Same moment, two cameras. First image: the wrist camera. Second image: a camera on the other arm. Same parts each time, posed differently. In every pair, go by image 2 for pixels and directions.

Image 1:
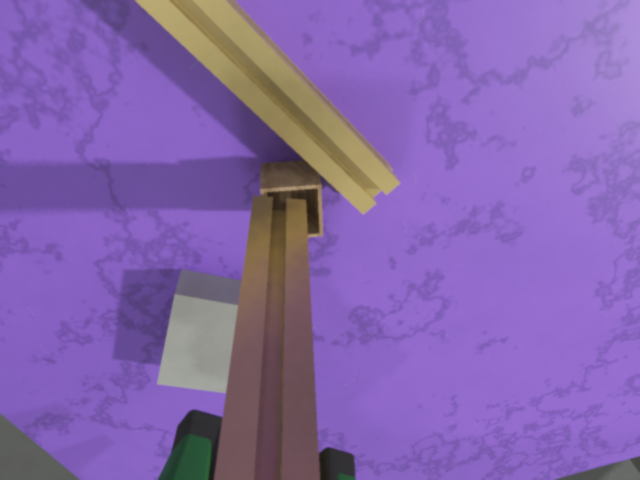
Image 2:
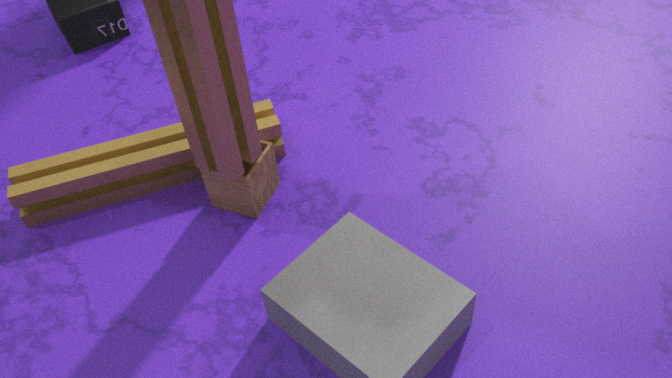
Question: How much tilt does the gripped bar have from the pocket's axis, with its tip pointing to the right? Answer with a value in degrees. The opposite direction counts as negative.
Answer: 0

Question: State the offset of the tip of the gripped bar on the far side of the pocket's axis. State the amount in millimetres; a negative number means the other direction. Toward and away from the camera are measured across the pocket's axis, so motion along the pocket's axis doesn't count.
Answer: -5.1

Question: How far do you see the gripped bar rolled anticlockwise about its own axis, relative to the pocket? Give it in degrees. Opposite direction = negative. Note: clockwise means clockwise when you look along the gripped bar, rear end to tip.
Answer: -9

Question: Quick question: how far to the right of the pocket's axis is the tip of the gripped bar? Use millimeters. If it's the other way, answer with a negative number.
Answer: -3.3

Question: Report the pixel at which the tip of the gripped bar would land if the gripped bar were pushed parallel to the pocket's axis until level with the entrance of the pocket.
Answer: [230, 164]

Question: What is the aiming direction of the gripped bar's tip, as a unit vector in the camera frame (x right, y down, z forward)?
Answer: [0.04, 0.64, 0.77]

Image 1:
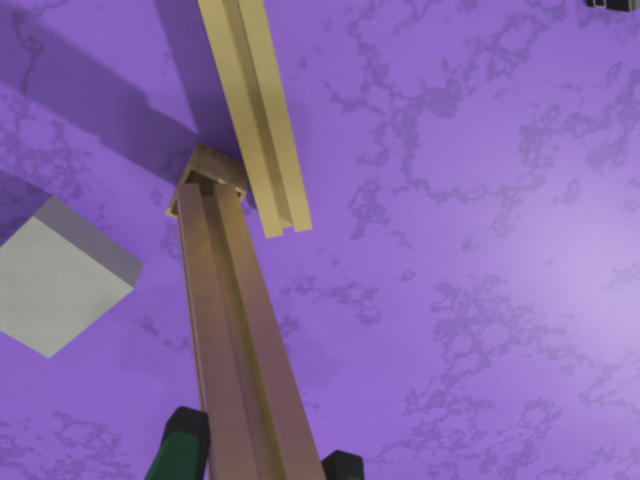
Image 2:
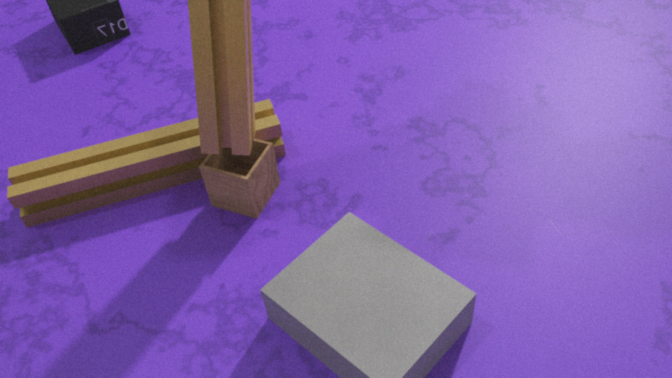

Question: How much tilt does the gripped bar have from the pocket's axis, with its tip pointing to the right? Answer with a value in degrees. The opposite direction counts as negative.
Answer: -10

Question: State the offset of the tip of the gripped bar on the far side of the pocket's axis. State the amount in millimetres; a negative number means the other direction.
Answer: 1.1

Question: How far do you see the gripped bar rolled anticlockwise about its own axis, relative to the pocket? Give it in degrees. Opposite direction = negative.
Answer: 23

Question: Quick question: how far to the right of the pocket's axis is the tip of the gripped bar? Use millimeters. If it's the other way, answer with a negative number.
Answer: -1.6

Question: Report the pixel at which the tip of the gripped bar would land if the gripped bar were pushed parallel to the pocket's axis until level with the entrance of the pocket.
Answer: [232, 153]

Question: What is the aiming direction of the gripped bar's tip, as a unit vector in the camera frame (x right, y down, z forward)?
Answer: [-0.04, 0.83, 0.55]

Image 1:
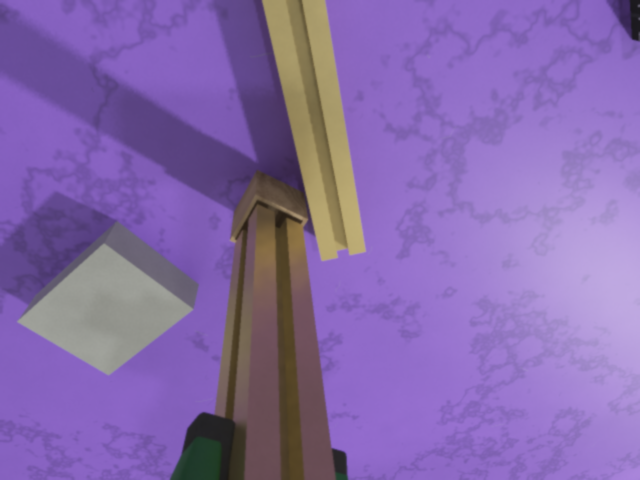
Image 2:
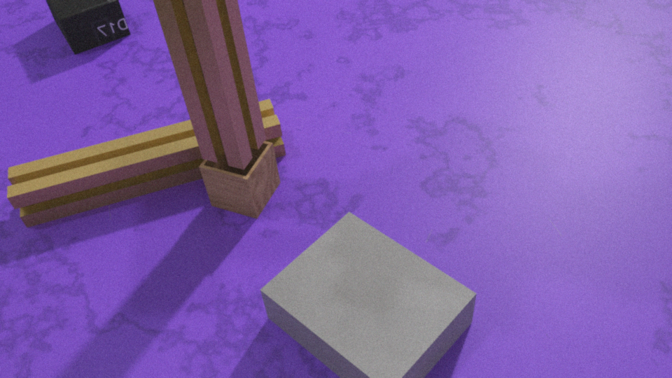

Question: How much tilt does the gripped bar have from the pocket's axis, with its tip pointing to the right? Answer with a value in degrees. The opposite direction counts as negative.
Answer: 0

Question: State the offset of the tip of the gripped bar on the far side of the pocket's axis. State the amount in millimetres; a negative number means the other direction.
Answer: 0.0

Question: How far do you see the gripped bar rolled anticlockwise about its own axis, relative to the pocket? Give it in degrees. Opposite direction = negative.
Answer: 0

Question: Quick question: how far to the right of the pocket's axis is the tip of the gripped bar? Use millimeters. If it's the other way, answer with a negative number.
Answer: 0.0

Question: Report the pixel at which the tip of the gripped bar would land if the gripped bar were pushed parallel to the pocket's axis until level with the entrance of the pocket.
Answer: [236, 154]

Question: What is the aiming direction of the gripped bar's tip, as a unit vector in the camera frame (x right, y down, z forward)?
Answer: [0.07, 0.69, 0.73]

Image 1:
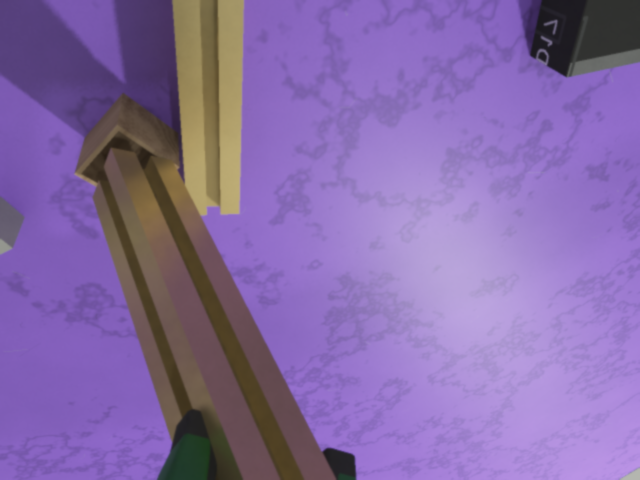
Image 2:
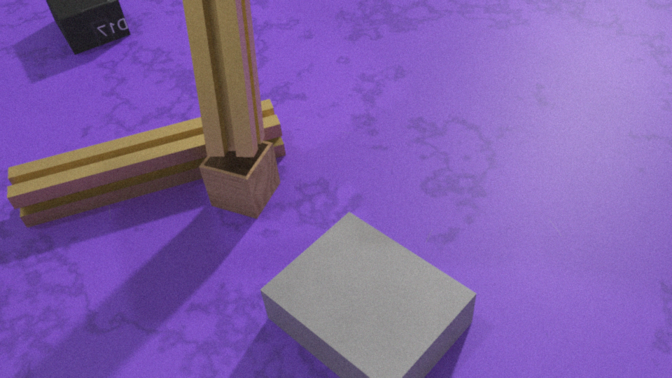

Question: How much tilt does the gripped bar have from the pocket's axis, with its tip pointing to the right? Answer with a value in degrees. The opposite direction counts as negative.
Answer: -6

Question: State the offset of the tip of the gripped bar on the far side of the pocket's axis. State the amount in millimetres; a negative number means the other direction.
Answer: 1.6

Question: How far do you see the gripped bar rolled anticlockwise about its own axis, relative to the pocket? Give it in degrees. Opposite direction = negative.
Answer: 17

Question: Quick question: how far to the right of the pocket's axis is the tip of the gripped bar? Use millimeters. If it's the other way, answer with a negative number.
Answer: 1.1

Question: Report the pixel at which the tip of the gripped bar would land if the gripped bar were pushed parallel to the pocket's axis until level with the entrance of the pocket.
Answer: [238, 151]

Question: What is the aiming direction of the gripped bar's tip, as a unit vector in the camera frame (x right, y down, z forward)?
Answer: [0.04, 0.87, 0.49]
